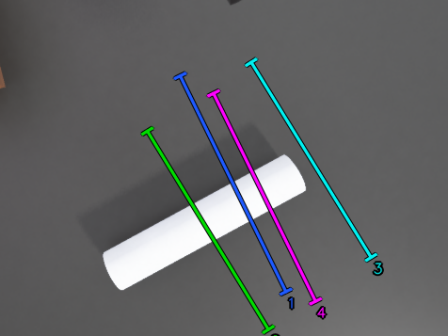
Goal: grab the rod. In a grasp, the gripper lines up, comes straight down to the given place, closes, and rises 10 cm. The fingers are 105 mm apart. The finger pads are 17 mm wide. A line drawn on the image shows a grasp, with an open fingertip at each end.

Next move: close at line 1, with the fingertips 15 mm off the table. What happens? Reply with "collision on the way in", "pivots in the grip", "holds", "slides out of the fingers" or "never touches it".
slides out of the fingers
